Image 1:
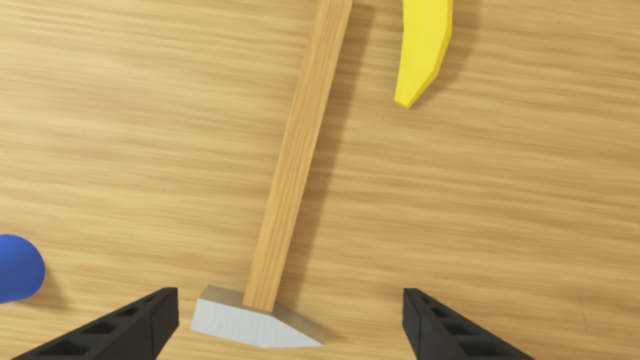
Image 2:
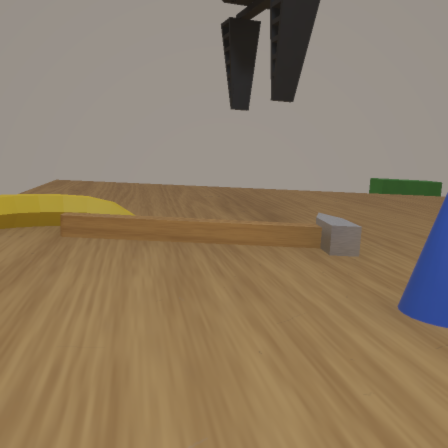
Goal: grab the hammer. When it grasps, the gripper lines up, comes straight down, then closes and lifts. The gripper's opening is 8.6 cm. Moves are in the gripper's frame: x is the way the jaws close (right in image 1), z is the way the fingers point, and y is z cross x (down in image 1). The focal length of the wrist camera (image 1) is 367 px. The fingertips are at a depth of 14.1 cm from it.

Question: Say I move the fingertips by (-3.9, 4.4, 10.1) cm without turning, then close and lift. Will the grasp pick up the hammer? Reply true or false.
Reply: true

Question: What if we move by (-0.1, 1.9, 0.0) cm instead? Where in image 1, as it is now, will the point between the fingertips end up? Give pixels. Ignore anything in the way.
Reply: (287, 352)

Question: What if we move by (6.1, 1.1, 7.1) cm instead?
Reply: (404, 268)

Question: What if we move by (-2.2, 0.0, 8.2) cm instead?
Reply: (265, 243)

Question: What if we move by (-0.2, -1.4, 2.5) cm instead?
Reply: (290, 249)

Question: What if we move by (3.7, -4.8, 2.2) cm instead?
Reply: (379, 176)

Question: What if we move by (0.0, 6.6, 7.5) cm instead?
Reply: (300, 351)

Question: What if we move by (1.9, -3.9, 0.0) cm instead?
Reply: (342, 206)

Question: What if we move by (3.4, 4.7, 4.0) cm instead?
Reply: (362, 357)
